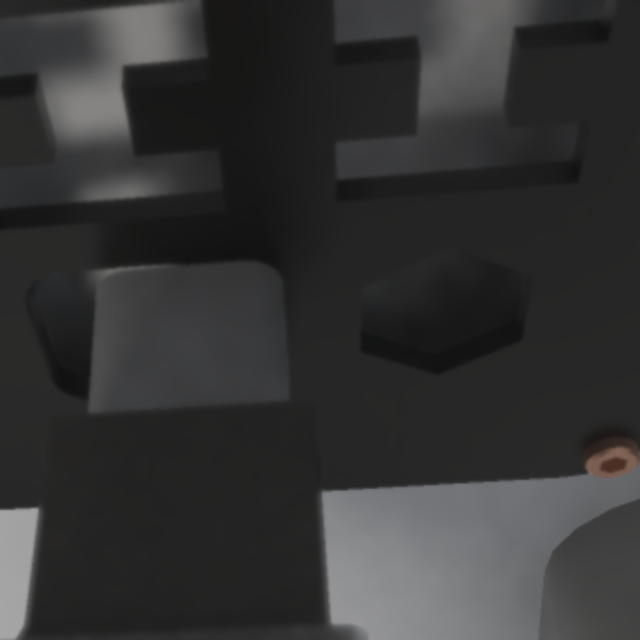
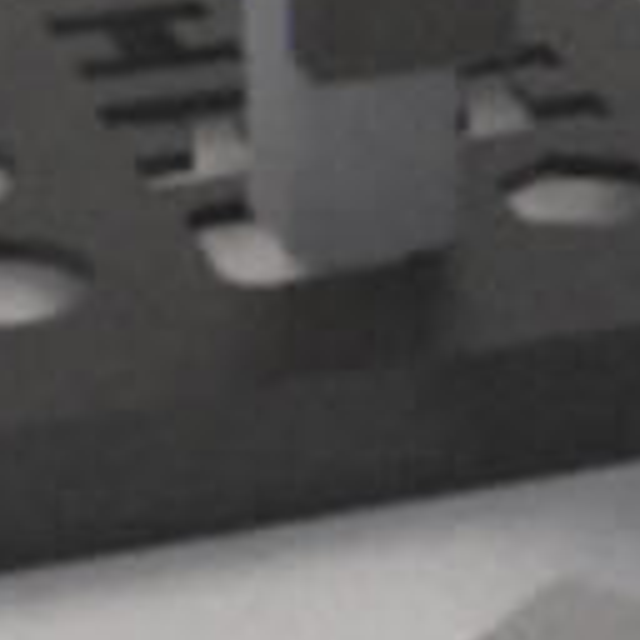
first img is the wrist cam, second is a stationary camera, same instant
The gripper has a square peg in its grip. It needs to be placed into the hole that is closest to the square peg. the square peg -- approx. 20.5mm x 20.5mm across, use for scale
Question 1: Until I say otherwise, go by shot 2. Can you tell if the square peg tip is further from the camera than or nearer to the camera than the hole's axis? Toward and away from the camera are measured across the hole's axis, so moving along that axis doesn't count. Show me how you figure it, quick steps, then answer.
Shot 2: tip at (352, 218), hole at (296, 232)
Shot 1: tip at (195, 328), hole at (135, 337)
Let g be the gap along the axis, d the offset away from shot 2's camera, and s the offset to the right in shot 2
s ≈ 6.4 mm
In shot 2 it looks 1.6 mm out along the axis: 0.9 g + 0.43 d = 1.6
In shot 1 it looks -1.4 mm out along the axis: 0.76 g - 0.64 d + 0.09 s = -1.4
Solving: g = 0.2 mm, d = 3.3 mm
So: Further
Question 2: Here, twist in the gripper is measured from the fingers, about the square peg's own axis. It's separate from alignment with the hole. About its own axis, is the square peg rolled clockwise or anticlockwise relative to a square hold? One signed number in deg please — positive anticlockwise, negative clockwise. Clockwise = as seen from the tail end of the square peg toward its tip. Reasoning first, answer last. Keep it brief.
Across its tip, its midline runs from (267, 231) to (435, 205)
Square in the fingers, that would run from (267, 231) to (435, 205)
So it's rolled about 0°
So: 0
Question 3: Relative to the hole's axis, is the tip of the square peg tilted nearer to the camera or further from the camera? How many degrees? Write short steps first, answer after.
If it were straight, the square peg would be seen about 65° from end-on
It's seen about 64° from end-on
Its tail end leans 65 - 64 = 1° nearer to the camera, so its tip points further from the camera
So: Further, 1 degree
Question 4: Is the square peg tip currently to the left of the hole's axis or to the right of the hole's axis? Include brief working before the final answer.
Tip at (352, 218), hole at (296, 232)
Gap along the axis ≈ 0.2 mm
Pushed straight in, it lands at (352, 220)
Its miss has a component of 55.5 px to the right
Scale that way ≈ 8.73 px/mm
Offset = 55.5 / 8.73 = 6.4 mm
So: Right
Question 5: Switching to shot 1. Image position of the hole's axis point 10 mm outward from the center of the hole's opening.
(132, 406)
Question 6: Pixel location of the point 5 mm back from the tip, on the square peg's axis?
(195, 362)
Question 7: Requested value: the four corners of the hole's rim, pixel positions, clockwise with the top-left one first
(19, 278), (221, 262), (238, 389), (61, 401)
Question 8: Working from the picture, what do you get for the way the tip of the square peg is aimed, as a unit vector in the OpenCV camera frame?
[0.00, -0.83, 0.55]
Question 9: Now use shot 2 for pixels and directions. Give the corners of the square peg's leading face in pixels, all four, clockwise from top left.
(239, 195), (406, 170), (466, 241), (296, 268)
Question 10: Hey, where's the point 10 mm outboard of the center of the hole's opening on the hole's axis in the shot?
(295, 153)
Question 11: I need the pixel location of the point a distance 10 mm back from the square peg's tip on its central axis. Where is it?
(351, 139)
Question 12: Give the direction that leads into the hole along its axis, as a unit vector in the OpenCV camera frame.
[-0.01, 0.91, 0.42]
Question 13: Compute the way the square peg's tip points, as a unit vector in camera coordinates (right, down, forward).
[-0.01, 0.91, 0.42]
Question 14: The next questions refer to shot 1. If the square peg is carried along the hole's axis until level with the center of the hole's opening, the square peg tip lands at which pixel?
(195, 326)
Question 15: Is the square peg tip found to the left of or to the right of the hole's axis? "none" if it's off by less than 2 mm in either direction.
Right
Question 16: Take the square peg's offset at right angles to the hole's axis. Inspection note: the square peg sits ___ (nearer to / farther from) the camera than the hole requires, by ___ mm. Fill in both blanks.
Nearer to, 2.1 mm
